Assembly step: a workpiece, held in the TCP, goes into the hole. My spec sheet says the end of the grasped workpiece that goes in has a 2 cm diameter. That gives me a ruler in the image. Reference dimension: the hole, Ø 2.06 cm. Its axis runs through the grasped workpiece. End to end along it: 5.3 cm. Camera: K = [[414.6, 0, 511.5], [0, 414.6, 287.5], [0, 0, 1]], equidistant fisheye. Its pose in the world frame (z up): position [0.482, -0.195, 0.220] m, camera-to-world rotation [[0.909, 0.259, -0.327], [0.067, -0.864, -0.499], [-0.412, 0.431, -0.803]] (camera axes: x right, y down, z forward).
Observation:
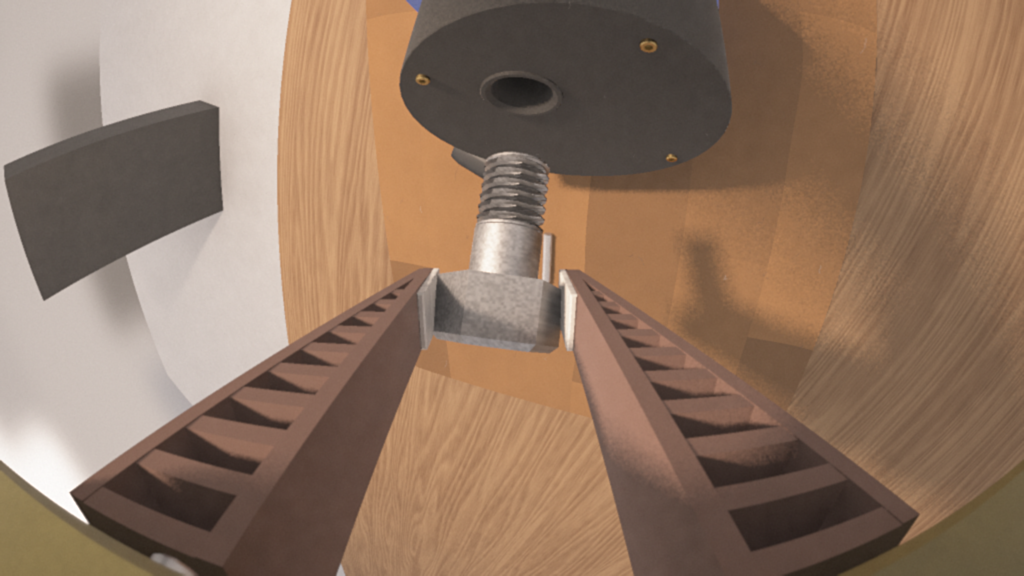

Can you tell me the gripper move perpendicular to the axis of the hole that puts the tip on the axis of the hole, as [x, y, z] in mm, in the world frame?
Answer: [-2.8, -2.1, -2.2]
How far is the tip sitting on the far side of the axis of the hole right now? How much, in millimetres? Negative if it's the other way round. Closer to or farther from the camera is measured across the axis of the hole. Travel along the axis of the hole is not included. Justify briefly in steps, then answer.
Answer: Tip at (517, 165), hole at (521, 96)
Gap along the axis ≈ 26.2 mm
Pushed straight in, it lands at (527, 91)
Its miss has a component of 5.9 px closer to the camera
Scale that way ≈ 1.57 px/mm
Offset = 5.9 / 1.57 = 3.8 mm
=> -3.8
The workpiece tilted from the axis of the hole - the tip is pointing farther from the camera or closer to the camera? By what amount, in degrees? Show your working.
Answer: If it were straight, the workpiece would be seen about 68° from end-on
It's seen about 66° from end-on
Its tail end leans 68 - 66 = 2° closer to the camera, so its tip points farther from the camera
=> 2° farther
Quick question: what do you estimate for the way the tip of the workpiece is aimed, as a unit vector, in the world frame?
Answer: [-0.18, 0.80, -0.58]
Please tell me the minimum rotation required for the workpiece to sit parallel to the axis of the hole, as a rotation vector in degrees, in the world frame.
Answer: [2, 0, 0]
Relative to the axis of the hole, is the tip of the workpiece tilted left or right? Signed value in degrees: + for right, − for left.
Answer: 1
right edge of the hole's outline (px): (552, 101)
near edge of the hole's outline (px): (523, 80)
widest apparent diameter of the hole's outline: 63 px
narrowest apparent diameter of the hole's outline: 32 px
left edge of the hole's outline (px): (489, 93)
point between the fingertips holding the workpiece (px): (499, 293)
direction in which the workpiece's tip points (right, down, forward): [0.13, -0.98, 0.13]
